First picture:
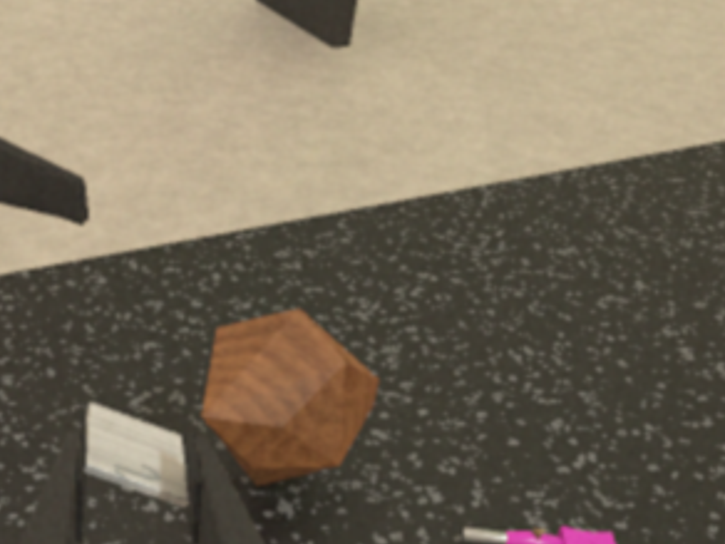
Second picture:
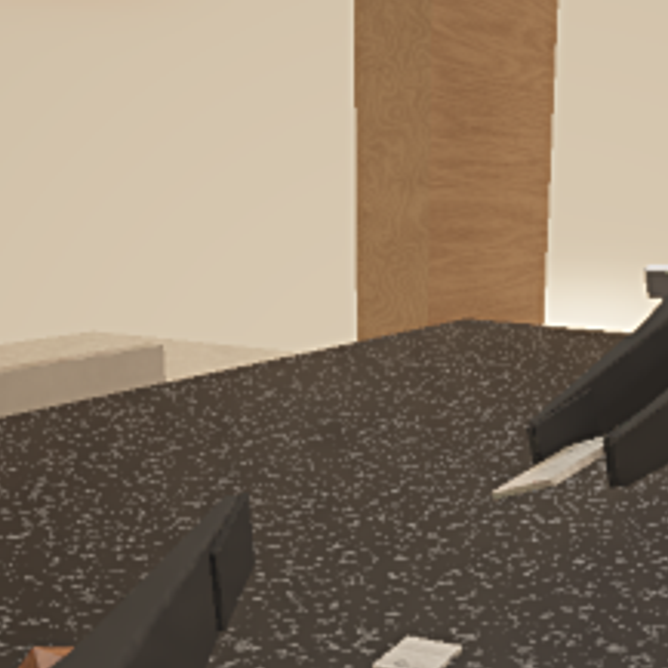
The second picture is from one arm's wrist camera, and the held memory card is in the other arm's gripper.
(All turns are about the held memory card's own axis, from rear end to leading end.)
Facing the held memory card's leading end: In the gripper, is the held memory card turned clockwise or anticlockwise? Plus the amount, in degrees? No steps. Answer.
21.1° anticlockwise
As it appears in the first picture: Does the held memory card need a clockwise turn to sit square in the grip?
no
